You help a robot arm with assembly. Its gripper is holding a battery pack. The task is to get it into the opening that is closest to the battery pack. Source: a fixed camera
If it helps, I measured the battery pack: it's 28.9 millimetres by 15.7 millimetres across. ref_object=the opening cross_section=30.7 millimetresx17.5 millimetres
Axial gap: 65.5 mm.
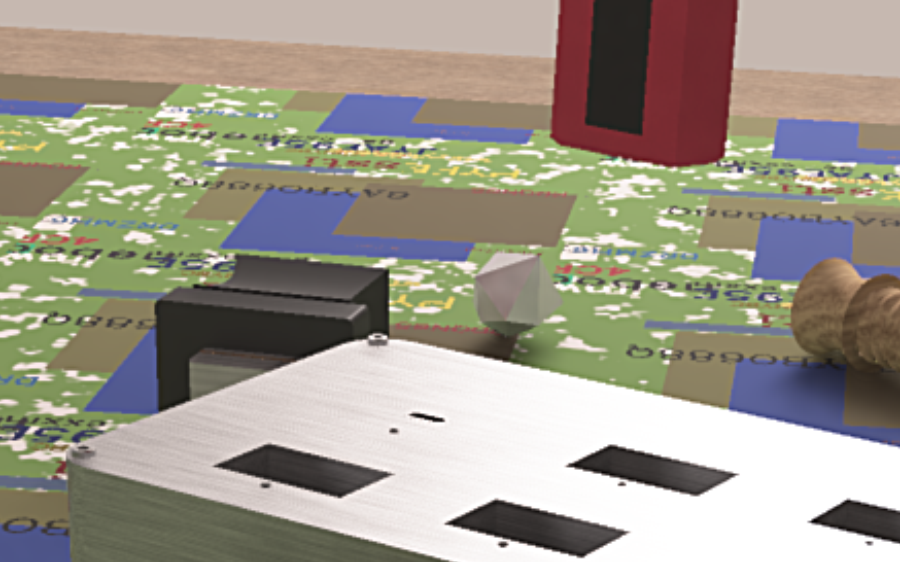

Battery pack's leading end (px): (636, 154)
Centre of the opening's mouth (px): (653, 470)
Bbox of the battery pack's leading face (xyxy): [560, 141, 714, 168]
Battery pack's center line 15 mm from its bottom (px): (643, 73)
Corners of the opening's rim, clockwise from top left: (563, 466), (610, 443), (742, 473), (697, 497)
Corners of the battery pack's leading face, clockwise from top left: (560, 145), (602, 141), (714, 163), (672, 168)
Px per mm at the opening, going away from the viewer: 1.7
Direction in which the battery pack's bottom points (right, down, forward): [-0.10, 0.95, 0.29]
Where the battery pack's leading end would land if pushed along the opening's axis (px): (627, 486)
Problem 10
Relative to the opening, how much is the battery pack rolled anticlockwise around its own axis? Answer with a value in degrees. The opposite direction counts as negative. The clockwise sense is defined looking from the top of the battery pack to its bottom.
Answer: -6
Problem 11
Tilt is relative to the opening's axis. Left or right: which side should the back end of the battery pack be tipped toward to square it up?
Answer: Left
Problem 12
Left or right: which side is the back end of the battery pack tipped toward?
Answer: Right
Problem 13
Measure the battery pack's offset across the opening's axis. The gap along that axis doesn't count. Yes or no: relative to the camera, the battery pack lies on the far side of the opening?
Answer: No
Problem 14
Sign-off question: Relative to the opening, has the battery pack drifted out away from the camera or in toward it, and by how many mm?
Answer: In toward the camera, 10 mm
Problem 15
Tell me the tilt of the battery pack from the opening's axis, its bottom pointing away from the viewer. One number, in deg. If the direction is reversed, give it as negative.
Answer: -5
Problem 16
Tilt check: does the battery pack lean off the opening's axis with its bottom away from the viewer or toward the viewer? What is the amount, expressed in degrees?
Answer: 5° toward
